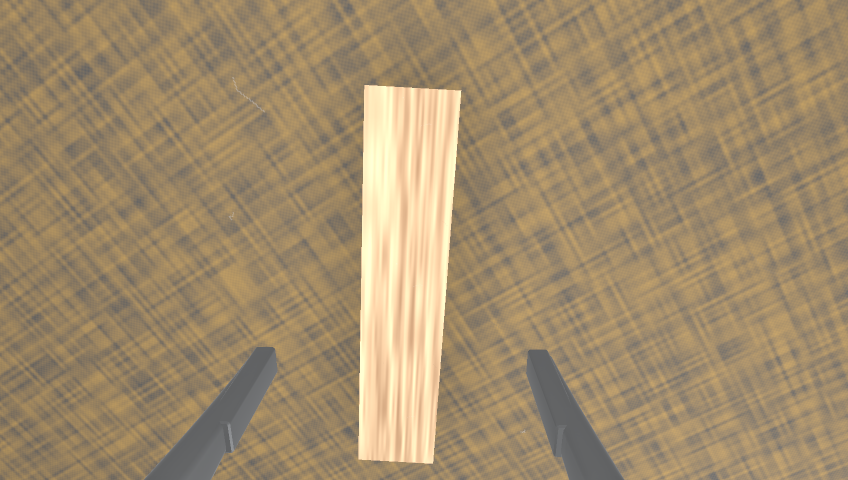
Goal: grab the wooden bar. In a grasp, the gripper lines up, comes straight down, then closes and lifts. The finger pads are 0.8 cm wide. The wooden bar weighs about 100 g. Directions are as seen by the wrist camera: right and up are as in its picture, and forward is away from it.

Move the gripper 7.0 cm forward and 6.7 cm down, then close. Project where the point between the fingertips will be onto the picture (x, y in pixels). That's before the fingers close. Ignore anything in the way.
[409, 458]

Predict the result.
The fingers miss it, and close on air.
